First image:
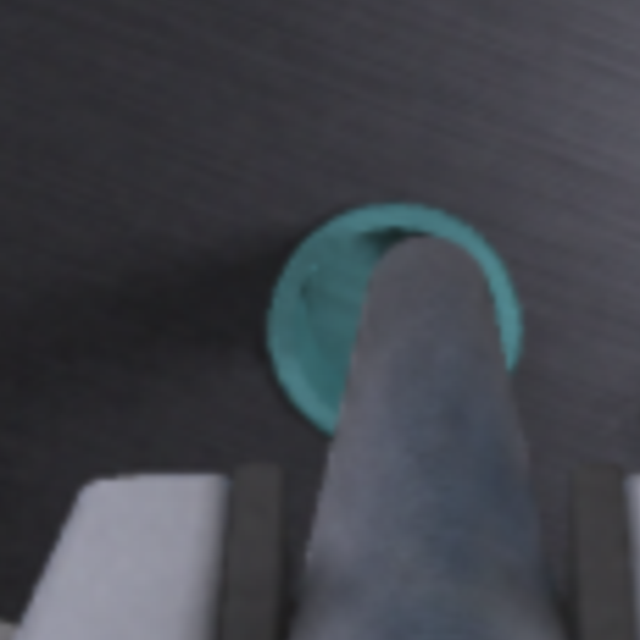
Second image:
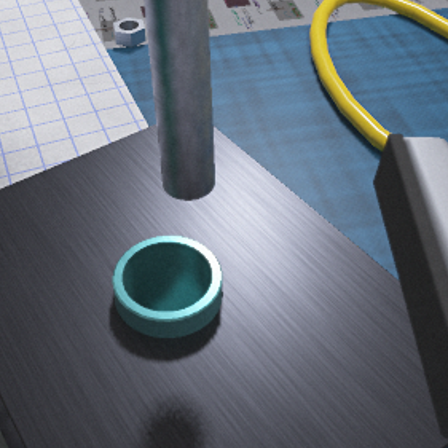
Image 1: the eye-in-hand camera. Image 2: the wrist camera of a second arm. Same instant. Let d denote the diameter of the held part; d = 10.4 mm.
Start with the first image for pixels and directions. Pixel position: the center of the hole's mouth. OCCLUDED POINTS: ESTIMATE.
(395, 330)

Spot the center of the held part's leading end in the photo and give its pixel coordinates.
(428, 297)

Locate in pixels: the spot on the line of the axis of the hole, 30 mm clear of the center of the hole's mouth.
(392, 361)

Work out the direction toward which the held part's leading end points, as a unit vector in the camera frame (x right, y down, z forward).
[0.00, -0.12, 0.99]

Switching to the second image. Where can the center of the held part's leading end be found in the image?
(188, 181)

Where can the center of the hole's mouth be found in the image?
(167, 274)

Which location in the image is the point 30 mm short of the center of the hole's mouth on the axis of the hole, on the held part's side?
(160, 166)

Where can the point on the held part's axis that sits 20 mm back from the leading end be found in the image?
(183, 99)

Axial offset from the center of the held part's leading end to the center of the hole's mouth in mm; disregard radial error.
24 mm

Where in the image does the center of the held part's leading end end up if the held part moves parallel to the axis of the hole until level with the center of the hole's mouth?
(191, 266)

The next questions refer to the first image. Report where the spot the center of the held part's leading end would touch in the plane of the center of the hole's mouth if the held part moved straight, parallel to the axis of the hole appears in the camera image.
(427, 278)

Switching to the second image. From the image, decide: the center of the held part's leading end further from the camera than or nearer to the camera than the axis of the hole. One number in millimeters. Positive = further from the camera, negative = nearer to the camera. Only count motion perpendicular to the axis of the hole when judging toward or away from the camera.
2

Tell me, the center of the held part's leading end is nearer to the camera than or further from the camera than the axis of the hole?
further

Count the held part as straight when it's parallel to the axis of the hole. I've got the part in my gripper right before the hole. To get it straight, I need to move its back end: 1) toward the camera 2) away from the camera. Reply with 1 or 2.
2

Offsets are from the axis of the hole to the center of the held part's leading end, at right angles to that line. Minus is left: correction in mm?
-5 mm

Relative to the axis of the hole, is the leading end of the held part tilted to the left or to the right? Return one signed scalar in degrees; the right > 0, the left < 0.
2

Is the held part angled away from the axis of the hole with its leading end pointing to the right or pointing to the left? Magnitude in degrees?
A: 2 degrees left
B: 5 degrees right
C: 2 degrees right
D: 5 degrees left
C
